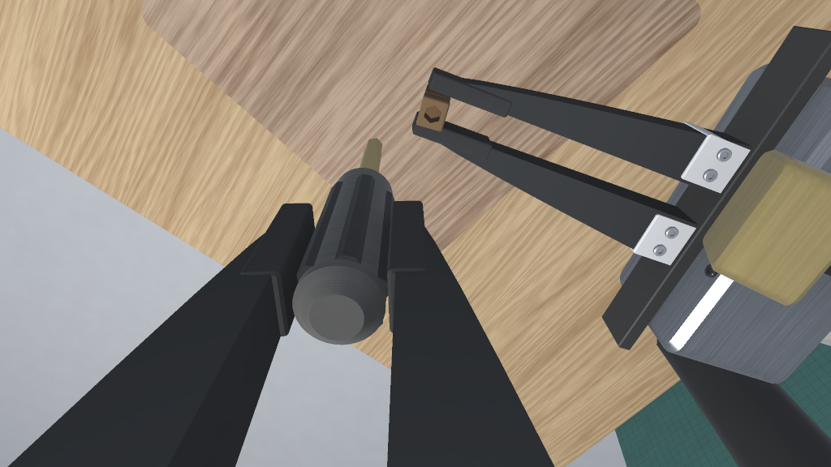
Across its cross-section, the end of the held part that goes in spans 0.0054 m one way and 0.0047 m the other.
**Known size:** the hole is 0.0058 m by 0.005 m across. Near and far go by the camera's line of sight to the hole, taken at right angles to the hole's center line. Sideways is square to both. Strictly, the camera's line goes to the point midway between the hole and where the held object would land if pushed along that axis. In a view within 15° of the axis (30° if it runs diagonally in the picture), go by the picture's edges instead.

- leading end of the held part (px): (374, 145)
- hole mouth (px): (432, 114)
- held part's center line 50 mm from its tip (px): (362, 200)
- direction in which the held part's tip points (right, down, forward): [-0.02, -0.41, 0.91]
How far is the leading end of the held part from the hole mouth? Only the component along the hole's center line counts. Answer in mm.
Can't tell exactly from nearly end-on: roughly 0 to 12 mm. A look from the side would help.
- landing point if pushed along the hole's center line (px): (375, 142)
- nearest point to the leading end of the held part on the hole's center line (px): (432, 116)
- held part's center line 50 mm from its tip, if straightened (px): (341, 205)
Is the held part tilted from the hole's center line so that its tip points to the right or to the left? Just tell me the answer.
left
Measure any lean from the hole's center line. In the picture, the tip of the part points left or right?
left
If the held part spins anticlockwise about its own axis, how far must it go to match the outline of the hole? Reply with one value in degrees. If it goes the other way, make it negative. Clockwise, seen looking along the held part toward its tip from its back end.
4.7
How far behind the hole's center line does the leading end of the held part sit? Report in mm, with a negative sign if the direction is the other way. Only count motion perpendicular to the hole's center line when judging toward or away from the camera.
16
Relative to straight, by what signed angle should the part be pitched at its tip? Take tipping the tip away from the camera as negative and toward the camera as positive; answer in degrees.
+3.5°
